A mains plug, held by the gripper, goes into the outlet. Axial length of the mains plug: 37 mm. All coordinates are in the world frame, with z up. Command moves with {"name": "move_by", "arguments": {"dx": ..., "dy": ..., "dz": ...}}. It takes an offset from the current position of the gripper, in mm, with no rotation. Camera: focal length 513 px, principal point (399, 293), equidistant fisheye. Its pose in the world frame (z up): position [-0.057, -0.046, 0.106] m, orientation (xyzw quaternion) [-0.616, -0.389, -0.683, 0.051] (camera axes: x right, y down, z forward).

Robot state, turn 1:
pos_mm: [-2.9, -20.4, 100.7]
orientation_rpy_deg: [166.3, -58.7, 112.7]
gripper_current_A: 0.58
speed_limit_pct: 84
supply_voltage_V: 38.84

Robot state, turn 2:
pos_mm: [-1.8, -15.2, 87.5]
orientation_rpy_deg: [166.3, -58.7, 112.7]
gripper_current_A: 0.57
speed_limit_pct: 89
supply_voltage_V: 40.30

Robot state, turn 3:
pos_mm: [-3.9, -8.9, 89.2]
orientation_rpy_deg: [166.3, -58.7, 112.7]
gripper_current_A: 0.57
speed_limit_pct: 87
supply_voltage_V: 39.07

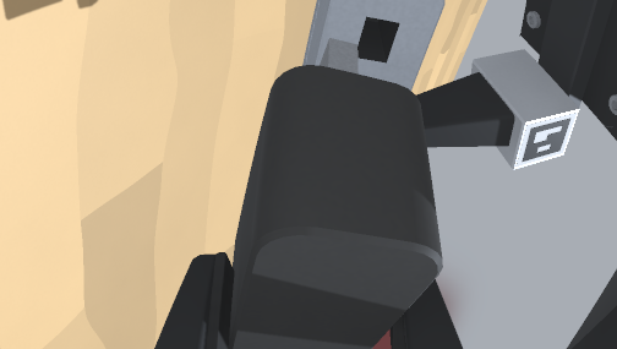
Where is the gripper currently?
[-3.9, -8.9, 89.2]
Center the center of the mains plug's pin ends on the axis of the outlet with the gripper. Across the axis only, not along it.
{"name": "move_by", "arguments": {"dx": 1.0, "dy": 4.0, "dz": 6.4}}
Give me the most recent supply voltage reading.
39.07 V
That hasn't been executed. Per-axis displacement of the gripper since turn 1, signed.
[-1.0, 11.5, -11.5]
